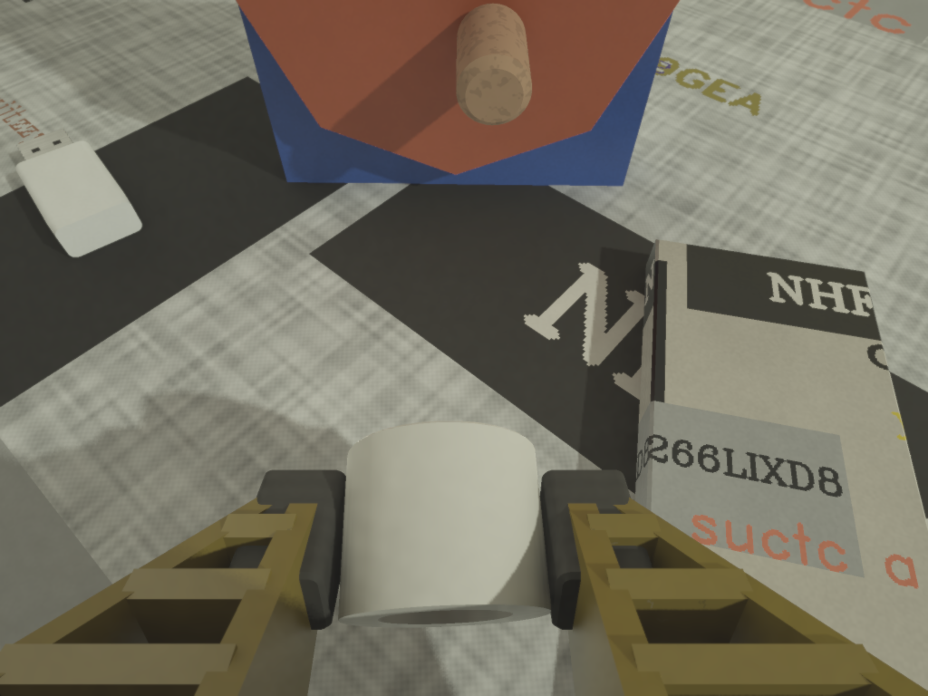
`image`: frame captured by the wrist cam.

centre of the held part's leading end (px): (441, 455)
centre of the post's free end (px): (494, 96)
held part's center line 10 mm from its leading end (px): (443, 539)
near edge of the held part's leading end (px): (436, 419)
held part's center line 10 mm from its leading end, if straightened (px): (439, 536)
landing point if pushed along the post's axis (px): (449, 130)
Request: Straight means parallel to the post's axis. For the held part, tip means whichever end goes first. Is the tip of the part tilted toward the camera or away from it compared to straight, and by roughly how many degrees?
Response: Toward the camera, 6°
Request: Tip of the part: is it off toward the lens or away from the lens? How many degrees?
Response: Toward the lens, 6°
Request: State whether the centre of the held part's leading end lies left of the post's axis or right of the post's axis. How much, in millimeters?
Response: 8.3 mm left
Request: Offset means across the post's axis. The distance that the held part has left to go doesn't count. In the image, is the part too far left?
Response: Yes
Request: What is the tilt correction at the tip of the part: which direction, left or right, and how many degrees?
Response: Right, 2°
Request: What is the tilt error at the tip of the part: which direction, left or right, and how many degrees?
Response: Left, 2°
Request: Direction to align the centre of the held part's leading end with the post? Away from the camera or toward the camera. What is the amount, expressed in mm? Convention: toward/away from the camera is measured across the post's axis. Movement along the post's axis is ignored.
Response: 6.8 mm toward
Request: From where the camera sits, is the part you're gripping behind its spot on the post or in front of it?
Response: Behind
